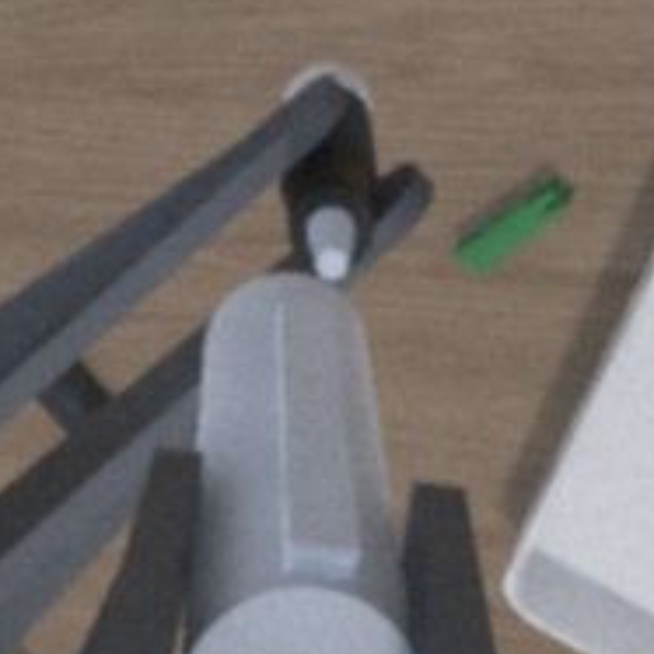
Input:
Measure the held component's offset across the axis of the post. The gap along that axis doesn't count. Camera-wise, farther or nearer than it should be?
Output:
Farther
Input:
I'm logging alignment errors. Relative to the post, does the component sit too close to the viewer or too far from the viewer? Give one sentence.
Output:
It sits too far from the viewer.
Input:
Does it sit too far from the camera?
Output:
Yes.
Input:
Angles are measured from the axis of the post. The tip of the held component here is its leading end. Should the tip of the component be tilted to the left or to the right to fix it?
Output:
The tip should be tilted to the right.
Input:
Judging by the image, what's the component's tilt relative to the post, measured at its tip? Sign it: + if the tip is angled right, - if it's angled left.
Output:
-2°
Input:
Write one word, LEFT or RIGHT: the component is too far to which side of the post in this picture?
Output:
LEFT
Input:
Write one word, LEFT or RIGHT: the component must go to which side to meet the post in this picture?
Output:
RIGHT
